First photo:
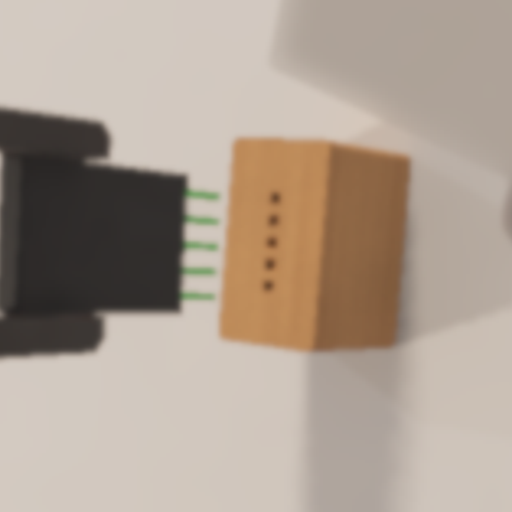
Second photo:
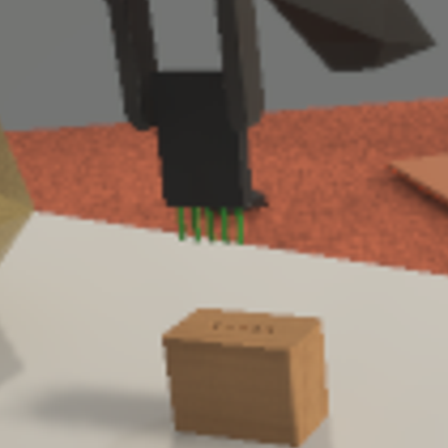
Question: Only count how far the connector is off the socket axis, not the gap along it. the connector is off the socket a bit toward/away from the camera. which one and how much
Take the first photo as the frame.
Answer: toward, 5.5 mm

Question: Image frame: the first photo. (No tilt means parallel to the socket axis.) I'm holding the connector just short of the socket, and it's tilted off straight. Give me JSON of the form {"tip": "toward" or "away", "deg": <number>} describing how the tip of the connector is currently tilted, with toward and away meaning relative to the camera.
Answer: {"tip": "toward", "deg": 3}

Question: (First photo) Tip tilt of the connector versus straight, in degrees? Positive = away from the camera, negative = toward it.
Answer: -3°

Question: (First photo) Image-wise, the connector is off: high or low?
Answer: Low
